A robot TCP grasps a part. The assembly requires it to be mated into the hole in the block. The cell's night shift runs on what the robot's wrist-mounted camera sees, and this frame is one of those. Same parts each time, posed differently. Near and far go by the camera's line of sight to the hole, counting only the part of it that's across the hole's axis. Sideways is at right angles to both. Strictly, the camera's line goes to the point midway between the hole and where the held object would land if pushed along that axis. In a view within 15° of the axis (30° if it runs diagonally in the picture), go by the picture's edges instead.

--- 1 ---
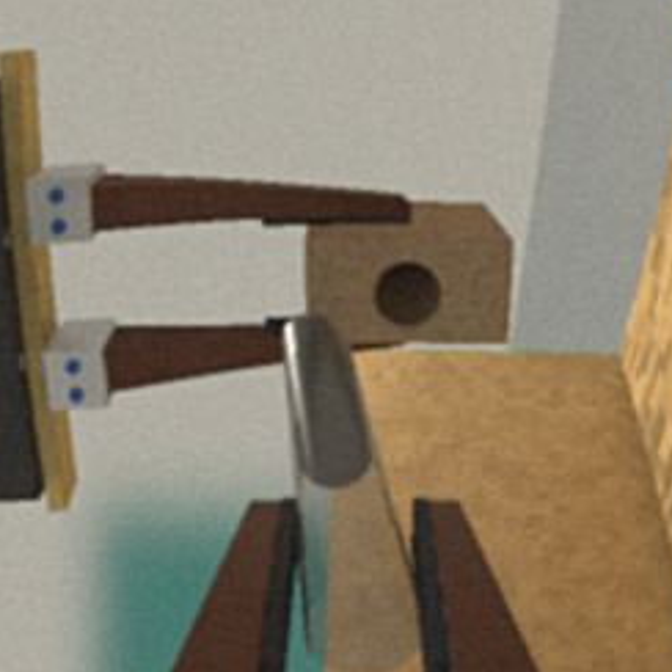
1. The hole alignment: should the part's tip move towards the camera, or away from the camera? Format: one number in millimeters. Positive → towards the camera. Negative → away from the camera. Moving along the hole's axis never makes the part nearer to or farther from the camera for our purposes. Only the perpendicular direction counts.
7.0
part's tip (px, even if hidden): [315, 339]
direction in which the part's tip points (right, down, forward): [-0.11, -0.45, 0.89]

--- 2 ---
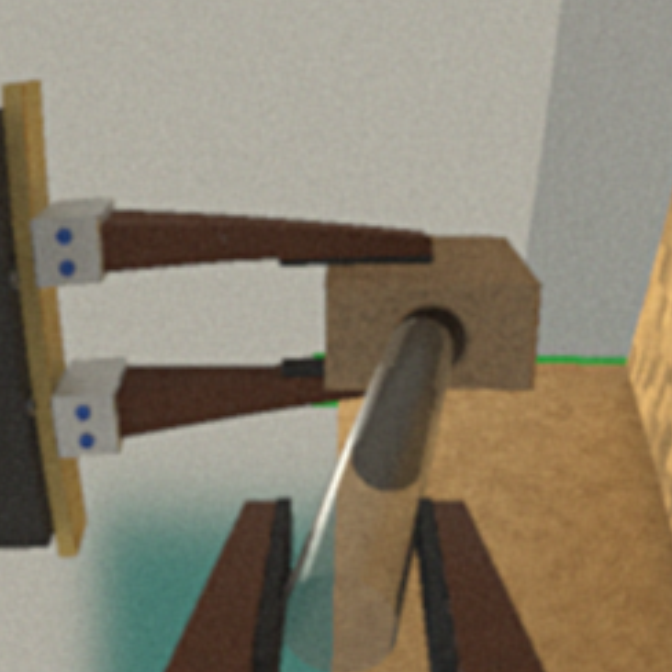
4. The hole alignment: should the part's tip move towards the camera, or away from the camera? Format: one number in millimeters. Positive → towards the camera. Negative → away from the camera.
0.5
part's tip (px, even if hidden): [421, 347]
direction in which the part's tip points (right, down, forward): [0.15, -0.42, 0.89]

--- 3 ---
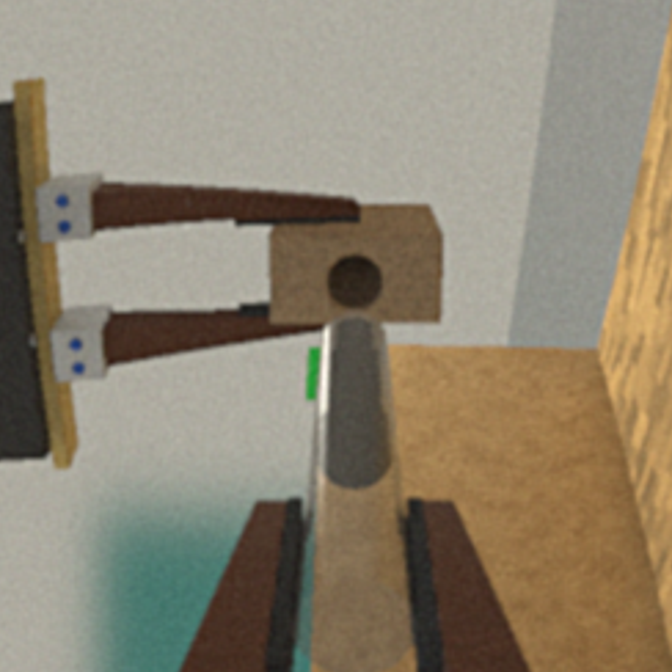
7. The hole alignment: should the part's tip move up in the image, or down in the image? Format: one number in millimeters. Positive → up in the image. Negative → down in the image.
0.0
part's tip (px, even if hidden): [354, 341]
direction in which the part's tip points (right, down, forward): [-0.01, -0.44, 0.90]

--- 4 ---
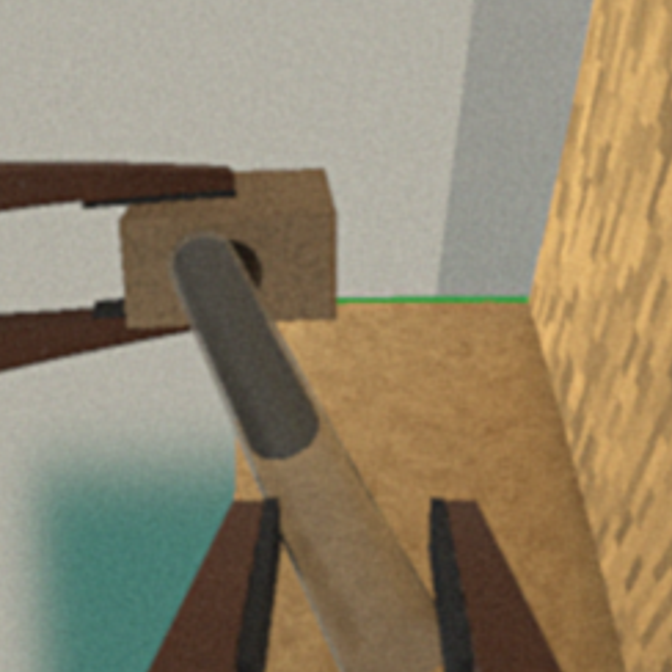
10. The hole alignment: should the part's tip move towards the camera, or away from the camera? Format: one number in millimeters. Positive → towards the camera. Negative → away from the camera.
-5.7
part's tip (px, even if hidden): [200, 260]
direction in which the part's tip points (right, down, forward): [-0.37, -0.63, 0.69]

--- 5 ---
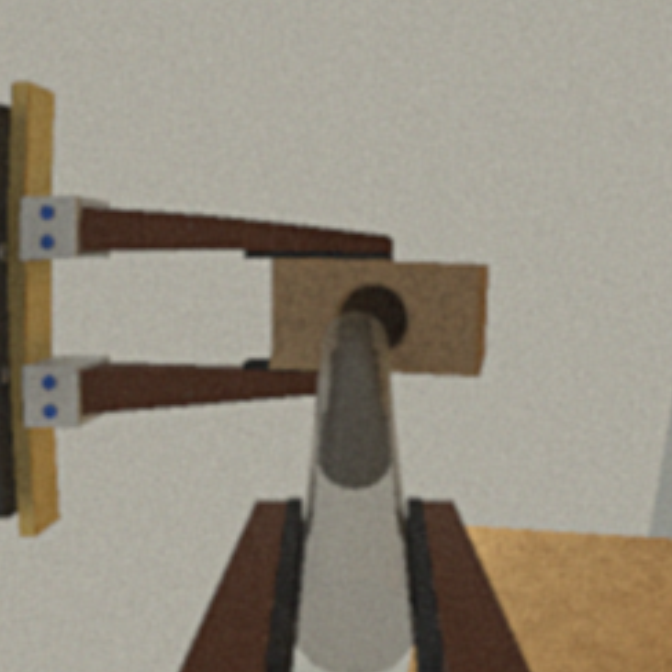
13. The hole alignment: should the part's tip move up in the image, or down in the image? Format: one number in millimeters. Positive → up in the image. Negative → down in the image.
5.3
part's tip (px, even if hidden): [354, 341]
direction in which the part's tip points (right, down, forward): [-0.01, -0.44, 0.90]

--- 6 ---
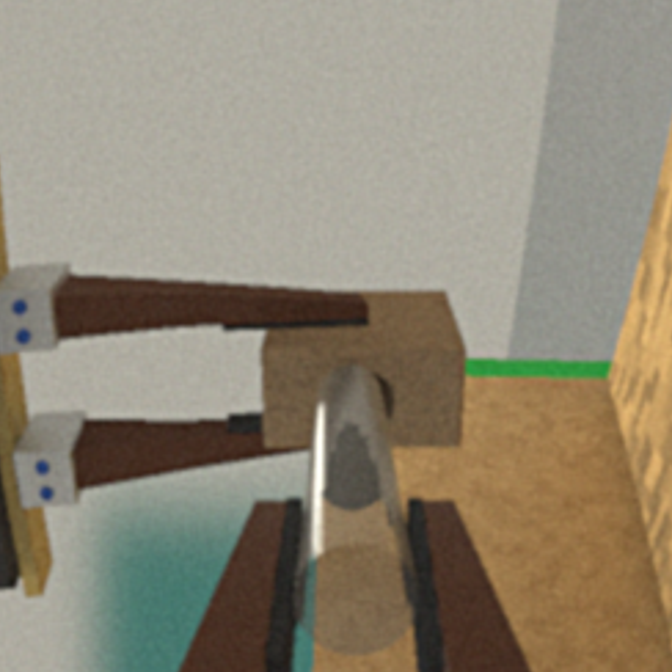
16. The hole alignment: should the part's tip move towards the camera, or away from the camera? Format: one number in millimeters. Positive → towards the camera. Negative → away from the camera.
-5.8
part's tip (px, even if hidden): [349, 395]
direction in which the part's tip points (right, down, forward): [-0.03, -0.30, 0.95]

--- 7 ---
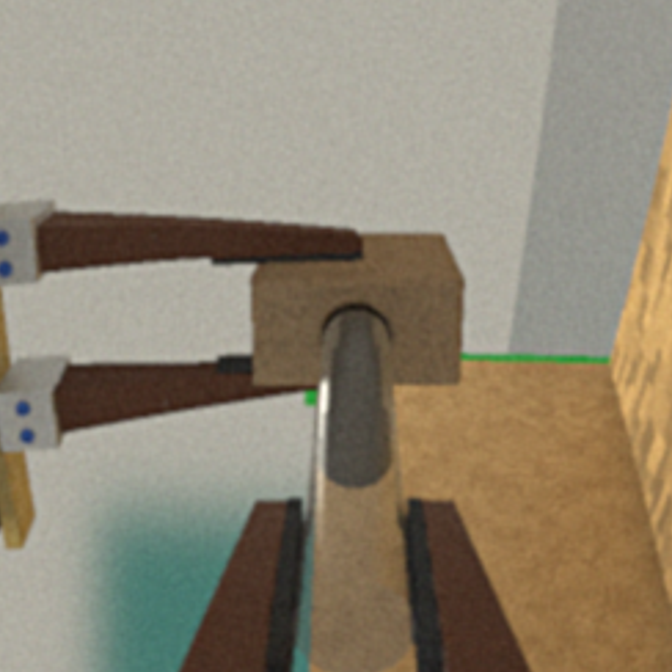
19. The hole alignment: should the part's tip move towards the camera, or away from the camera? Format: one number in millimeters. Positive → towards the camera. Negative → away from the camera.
-0.5
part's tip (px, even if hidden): [356, 340]
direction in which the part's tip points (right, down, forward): [-0.01, -0.44, 0.90]

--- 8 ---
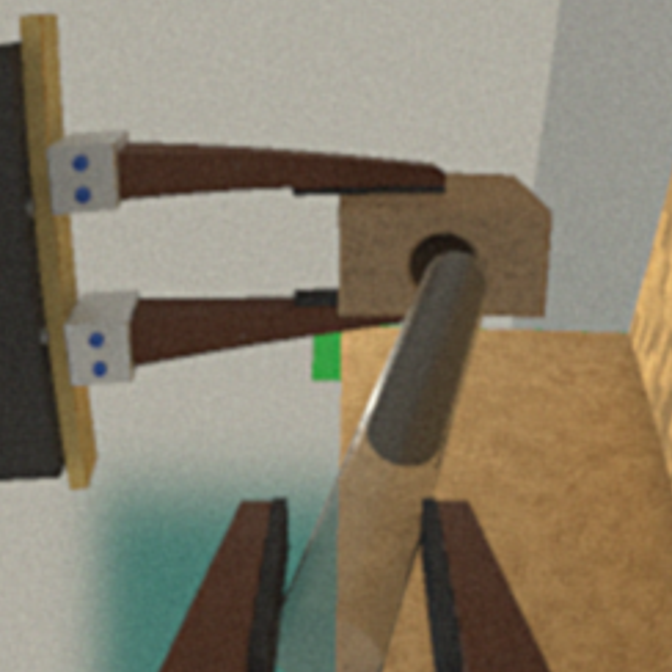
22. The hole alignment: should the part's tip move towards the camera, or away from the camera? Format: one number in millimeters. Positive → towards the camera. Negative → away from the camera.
1.0
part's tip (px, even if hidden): [458, 281]
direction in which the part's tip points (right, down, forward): [0.23, -0.59, 0.78]
